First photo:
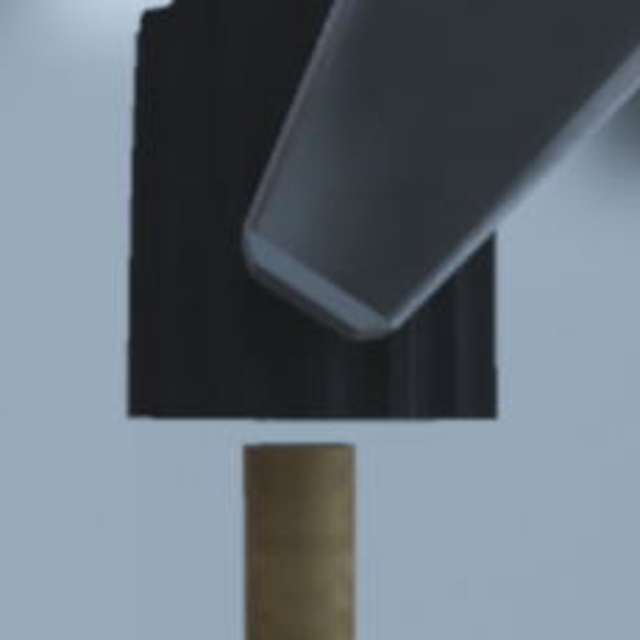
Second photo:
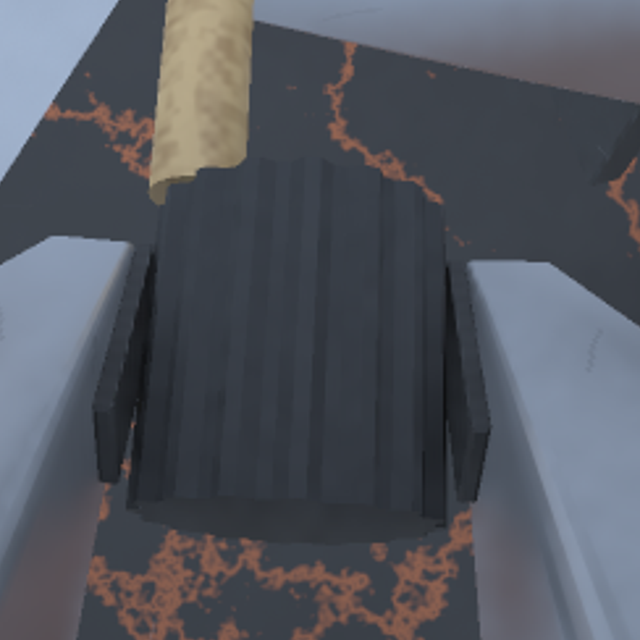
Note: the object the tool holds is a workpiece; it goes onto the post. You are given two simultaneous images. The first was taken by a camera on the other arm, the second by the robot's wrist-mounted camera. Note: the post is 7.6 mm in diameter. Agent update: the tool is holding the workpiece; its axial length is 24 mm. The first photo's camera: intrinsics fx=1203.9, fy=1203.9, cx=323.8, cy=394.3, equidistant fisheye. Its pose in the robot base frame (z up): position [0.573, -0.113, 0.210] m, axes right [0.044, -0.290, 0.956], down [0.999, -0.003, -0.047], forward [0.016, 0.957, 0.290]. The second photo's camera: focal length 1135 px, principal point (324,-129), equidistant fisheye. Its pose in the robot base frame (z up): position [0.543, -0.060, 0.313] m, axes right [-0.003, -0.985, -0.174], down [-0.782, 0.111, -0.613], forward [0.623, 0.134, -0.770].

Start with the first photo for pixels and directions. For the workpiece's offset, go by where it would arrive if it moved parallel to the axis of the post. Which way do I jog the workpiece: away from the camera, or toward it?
away
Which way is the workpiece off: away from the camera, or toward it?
toward
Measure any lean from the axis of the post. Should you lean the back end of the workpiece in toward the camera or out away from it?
toward
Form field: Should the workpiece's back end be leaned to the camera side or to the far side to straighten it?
The back end should be leaned 2° to the camera side.
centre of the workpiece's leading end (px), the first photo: (312,419)
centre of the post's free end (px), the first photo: (299,444)
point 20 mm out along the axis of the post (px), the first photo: (298,148)
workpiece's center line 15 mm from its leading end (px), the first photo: (313,173)
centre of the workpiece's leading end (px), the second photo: (302,220)
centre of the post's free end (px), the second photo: (196,196)
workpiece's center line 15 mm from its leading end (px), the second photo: (292,404)
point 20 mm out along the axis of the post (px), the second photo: (181,442)
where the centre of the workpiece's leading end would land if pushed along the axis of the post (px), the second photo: (302,198)
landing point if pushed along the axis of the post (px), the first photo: (312,450)
